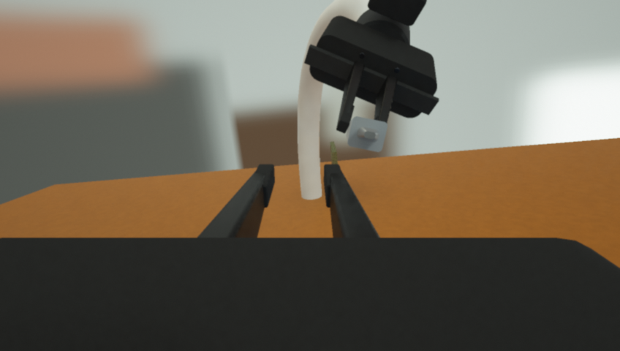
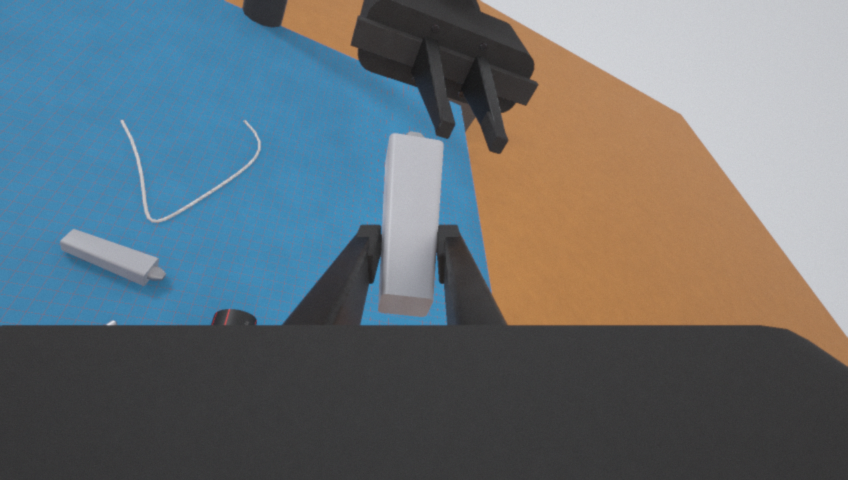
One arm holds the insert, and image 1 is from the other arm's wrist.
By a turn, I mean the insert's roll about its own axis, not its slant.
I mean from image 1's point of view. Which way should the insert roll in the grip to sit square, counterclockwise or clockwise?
Clockwise
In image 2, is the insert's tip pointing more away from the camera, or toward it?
Away
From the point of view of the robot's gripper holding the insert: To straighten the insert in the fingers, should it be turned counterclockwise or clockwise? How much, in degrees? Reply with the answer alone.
11° counterclockwise
